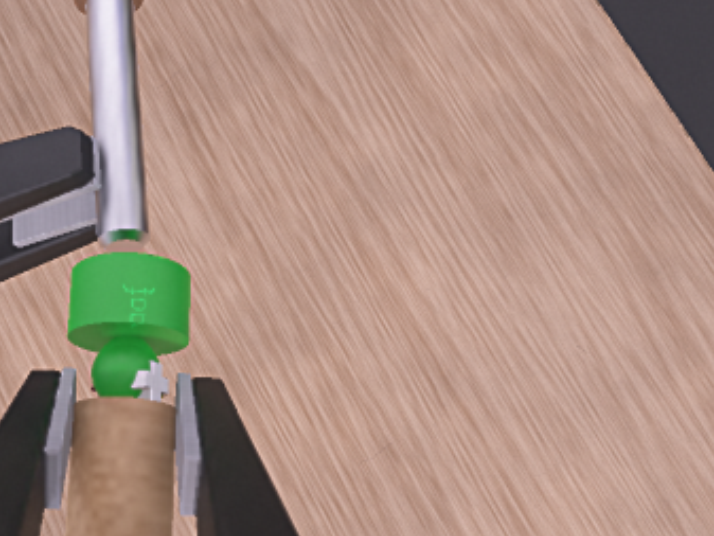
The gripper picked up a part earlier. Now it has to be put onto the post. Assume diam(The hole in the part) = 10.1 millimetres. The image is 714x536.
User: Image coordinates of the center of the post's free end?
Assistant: (124, 247)
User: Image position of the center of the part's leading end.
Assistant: (131, 274)
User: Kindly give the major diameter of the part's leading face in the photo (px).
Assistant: 119
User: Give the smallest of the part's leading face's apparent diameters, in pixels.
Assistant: 43
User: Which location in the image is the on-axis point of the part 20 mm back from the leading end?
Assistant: (126, 386)
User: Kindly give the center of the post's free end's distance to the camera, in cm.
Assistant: 14.5 cm
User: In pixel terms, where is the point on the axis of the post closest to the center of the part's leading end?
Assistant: (126, 282)
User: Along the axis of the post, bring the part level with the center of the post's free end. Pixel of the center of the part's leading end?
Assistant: (129, 239)
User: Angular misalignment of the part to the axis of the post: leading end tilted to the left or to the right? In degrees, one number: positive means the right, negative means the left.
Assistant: +5.9
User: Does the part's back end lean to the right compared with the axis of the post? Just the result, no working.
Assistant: No
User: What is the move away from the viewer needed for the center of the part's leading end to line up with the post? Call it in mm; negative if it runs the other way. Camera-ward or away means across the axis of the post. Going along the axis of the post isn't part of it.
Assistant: +3
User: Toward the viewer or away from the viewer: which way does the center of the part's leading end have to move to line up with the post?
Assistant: Away
